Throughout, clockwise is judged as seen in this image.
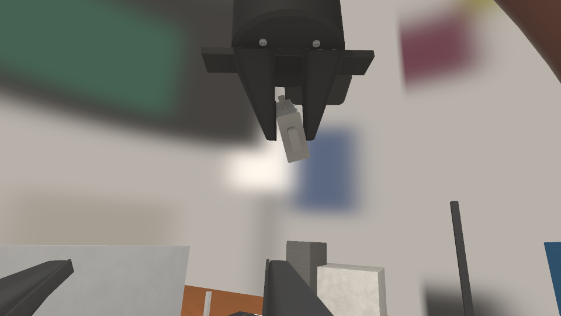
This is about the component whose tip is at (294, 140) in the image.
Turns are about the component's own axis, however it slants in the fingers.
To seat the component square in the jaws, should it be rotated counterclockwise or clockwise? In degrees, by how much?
clockwise, 15°
